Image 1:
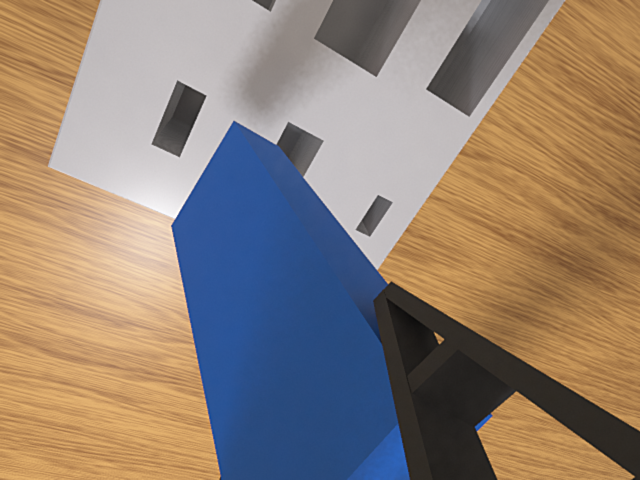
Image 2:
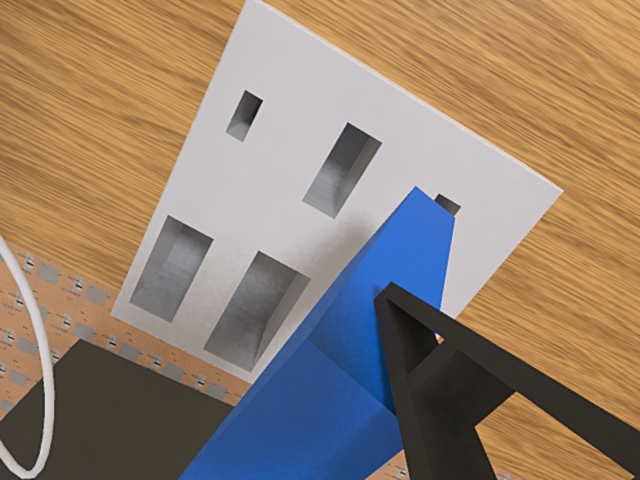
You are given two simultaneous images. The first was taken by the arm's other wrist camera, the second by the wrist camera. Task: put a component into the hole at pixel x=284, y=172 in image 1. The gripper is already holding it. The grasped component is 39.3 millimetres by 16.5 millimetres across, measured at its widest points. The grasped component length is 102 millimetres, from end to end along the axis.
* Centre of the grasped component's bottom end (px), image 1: (224, 185)
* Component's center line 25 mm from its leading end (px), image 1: (242, 225)
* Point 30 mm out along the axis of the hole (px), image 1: (288, 199)
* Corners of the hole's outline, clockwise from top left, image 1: (288, 121), (324, 140), (280, 217), (246, 202)
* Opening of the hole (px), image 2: (340, 172)
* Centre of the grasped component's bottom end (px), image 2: (396, 244)
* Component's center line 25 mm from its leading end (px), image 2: (382, 269)
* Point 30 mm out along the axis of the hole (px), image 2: (338, 193)
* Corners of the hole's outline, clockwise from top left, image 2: (347, 121), (382, 142), (334, 219), (301, 201)
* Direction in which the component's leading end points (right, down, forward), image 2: [0.32, -0.28, 0.91]
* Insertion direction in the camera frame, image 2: [0.08, -0.40, 0.92]
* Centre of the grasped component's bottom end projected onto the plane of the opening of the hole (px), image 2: (387, 201)
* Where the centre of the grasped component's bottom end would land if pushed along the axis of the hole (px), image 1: (232, 145)
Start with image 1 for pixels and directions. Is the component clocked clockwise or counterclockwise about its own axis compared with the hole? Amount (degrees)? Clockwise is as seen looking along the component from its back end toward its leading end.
6 degrees clockwise
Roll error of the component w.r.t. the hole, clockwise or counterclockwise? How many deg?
6 degrees clockwise
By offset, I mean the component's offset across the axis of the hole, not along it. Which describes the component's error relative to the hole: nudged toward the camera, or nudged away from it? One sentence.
It's nudged toward the camera.
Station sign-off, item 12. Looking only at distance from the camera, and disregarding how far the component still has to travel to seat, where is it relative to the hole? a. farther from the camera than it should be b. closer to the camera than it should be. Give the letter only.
b
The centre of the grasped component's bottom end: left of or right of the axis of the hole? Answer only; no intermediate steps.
Left
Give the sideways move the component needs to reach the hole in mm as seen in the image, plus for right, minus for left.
+21.5 mm
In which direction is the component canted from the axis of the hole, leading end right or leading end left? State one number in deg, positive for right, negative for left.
-14
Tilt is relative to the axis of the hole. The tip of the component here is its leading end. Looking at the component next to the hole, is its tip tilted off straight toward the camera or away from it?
Its tip is tilted off toward the camera.
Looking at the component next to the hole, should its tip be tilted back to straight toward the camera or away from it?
Its tip should be tilted back away from the camera.
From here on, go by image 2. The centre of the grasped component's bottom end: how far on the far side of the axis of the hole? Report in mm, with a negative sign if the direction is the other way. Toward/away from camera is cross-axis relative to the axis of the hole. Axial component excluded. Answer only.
14.3
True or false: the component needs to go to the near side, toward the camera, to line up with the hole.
True
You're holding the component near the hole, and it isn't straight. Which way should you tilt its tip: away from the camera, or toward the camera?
toward
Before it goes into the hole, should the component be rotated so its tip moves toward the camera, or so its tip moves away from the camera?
It should be rotated so its tip moves toward the camera.
